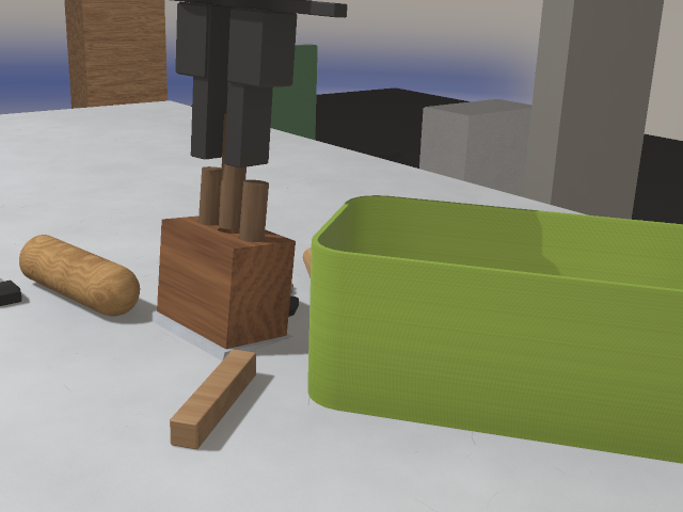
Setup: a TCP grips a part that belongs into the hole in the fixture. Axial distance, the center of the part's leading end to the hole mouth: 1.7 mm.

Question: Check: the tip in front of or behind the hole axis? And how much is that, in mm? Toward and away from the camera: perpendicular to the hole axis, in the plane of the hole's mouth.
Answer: Hard to tell from this view: somewhere between 3.0 mm in front and 7.0 mm behind. I'd look again from closer, or from another side.
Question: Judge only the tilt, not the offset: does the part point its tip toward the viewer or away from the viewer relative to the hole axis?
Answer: toward
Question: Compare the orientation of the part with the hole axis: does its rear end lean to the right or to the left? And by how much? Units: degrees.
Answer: left, 1 degree
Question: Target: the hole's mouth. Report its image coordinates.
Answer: (230, 230)
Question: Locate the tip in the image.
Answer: (230, 227)
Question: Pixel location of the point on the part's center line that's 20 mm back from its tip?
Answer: (232, 188)
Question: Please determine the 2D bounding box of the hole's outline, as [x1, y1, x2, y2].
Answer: [217, 227, 243, 233]
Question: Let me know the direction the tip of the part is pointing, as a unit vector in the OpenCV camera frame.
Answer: [-0.07, 0.98, 0.18]
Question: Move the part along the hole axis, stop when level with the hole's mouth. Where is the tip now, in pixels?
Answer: (230, 230)
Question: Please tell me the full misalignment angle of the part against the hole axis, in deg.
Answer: 5 degrees
